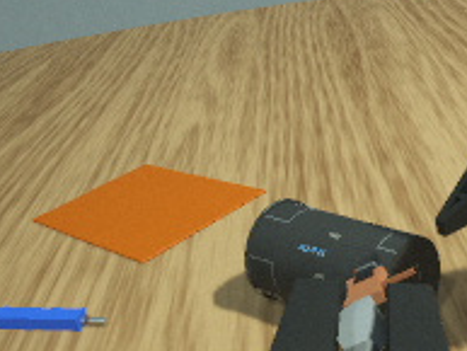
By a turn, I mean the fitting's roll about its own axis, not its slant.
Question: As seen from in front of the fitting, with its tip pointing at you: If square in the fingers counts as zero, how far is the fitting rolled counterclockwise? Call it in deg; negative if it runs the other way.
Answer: -30

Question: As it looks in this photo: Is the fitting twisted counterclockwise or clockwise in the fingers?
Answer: counterclockwise
